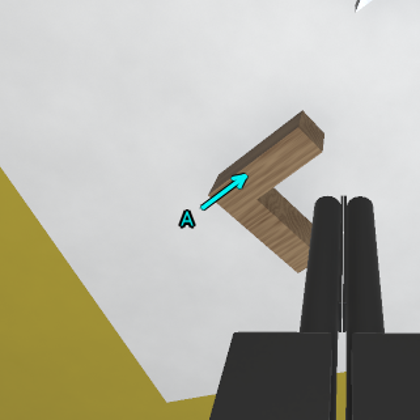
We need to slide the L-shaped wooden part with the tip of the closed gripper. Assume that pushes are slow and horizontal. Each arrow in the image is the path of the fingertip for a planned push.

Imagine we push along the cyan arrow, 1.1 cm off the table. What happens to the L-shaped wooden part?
It slides, and turns clockwise by about 20° (seen from above).
